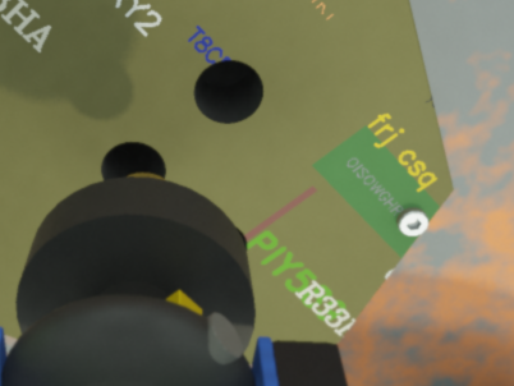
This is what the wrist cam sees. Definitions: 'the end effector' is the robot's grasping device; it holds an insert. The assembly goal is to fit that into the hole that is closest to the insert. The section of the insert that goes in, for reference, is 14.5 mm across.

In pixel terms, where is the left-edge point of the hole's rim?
[101, 167]

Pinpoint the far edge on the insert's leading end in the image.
[141, 230]

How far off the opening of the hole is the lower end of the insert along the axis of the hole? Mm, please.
21 mm

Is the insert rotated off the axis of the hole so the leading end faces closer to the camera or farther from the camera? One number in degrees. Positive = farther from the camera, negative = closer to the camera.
+0.2

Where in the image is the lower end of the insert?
[144, 202]

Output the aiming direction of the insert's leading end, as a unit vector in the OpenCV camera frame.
[0.05, -0.41, 0.91]

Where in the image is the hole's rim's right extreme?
[165, 173]

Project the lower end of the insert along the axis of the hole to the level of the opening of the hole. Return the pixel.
[148, 153]

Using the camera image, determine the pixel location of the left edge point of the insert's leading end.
[110, 199]

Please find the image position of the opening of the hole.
[133, 170]

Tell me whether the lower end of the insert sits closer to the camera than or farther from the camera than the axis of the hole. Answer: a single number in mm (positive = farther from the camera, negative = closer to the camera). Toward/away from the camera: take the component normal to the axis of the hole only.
-5
